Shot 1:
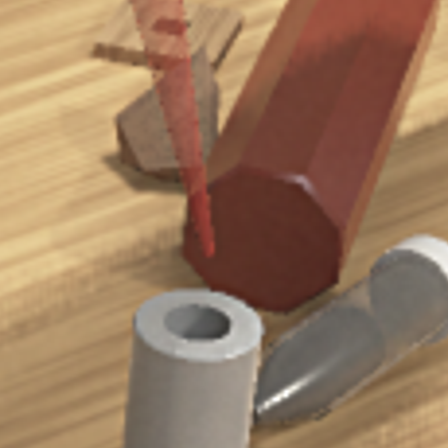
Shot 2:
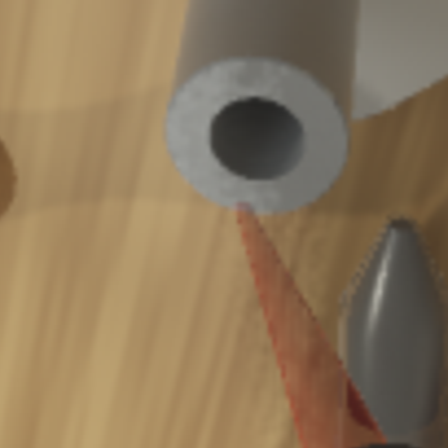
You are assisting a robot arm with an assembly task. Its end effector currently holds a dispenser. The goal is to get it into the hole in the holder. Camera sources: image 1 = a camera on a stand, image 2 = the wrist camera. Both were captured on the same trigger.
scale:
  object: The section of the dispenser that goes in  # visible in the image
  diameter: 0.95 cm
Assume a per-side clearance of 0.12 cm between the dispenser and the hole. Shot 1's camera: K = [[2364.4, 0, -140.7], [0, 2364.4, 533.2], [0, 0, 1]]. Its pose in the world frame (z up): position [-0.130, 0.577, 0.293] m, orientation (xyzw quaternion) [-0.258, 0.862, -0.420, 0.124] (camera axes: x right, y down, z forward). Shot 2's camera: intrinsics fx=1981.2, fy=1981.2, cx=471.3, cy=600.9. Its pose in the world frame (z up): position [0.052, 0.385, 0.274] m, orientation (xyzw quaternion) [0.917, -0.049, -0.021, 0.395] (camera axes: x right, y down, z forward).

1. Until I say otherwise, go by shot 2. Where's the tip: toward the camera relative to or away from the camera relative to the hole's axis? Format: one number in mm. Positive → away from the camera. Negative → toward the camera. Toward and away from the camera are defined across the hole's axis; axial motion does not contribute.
0

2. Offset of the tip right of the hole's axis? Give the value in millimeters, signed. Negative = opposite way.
-1

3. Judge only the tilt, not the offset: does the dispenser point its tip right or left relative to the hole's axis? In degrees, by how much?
17° left

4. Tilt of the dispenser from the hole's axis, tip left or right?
Left

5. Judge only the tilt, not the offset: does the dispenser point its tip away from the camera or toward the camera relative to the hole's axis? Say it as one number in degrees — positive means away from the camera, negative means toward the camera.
5

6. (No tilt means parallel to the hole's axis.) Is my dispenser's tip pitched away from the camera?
Yes.
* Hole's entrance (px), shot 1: (197, 322)
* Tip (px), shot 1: (209, 255)
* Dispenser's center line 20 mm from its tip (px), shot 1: (187, 147)
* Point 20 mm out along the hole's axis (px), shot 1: (208, 224)
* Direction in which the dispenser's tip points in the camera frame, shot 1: [0.25, 0.86, 0.45]
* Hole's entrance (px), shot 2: (257, 139)
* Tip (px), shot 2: (242, 208)
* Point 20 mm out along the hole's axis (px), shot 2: (244, 237)
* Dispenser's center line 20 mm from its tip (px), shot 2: (283, 305)
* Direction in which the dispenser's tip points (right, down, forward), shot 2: [-0.31, -0.67, 0.67]
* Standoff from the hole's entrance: 14 mm
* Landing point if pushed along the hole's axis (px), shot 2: (251, 140)
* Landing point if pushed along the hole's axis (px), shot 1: (201, 324)
